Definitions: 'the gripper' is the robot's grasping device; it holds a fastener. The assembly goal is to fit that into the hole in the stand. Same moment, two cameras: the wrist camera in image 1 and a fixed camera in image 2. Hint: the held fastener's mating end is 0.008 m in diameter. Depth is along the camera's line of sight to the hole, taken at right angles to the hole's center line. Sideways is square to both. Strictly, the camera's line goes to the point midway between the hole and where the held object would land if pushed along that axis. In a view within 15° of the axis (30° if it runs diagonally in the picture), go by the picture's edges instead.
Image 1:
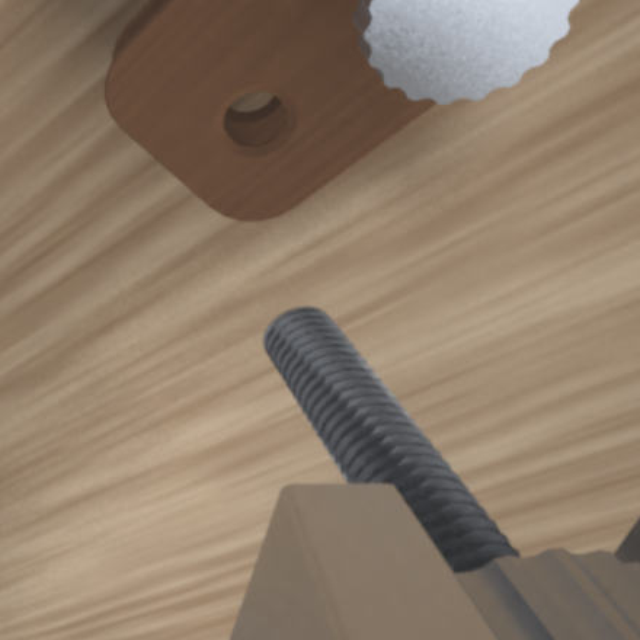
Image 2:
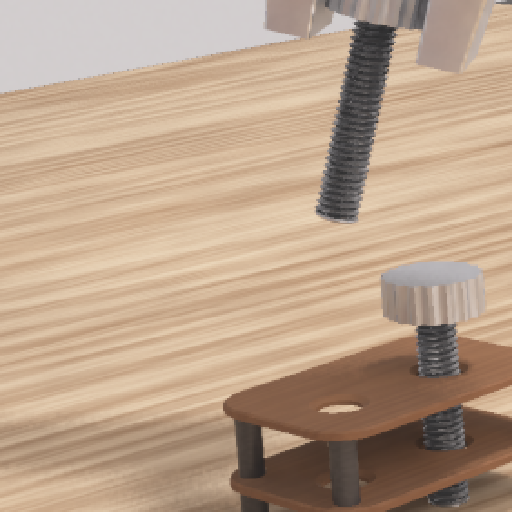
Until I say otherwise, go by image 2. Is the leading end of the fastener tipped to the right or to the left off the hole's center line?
Left

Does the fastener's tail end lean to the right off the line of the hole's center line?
Yes

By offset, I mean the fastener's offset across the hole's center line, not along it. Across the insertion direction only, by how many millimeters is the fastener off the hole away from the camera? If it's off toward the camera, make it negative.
-11 mm

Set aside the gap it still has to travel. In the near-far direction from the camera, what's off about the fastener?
It's too near the camera.

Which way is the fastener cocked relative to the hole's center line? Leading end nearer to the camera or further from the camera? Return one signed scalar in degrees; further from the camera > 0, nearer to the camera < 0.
+1

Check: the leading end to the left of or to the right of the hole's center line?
Right

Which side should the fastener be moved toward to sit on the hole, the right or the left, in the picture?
left
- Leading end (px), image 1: (296, 333)
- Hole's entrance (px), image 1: (255, 122)
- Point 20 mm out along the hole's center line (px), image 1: (267, 181)
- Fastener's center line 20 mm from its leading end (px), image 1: (389, 465)
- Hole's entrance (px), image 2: (339, 403)
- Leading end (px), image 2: (335, 217)
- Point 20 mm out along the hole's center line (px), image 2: (330, 295)
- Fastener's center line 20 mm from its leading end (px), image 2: (358, 107)
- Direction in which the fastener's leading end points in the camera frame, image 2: [-0.19, 0.97, 0.12]
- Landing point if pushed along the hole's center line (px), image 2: (352, 421)
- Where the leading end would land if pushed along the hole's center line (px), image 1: (268, 190)
